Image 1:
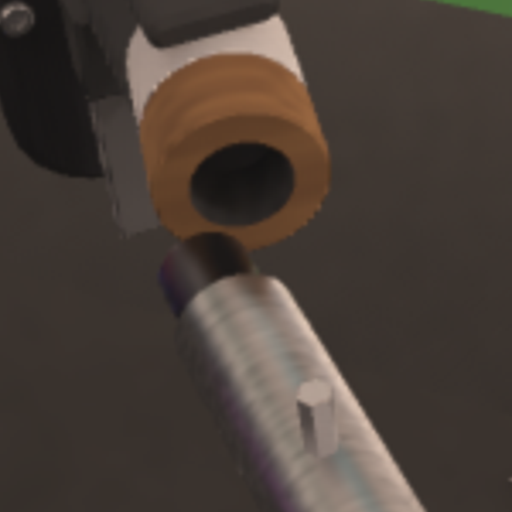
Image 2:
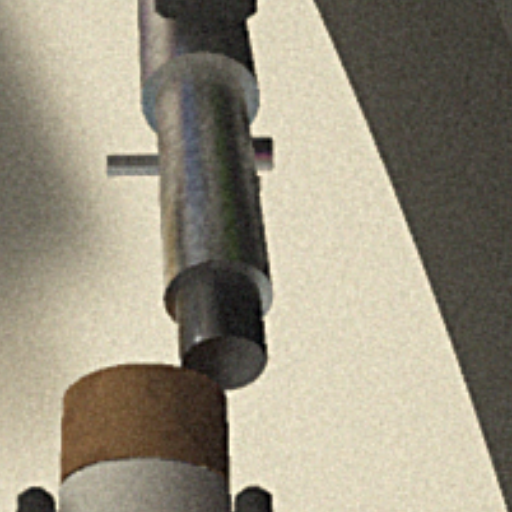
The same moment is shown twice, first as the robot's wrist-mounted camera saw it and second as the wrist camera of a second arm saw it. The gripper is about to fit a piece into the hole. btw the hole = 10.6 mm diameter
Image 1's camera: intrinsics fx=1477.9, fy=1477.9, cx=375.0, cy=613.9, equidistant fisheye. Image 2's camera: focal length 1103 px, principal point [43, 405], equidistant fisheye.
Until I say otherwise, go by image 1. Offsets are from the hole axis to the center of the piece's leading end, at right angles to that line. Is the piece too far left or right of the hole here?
left
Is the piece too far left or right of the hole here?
left
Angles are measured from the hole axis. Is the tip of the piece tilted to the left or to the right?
The tip is tilted to the left.
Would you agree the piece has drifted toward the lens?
No
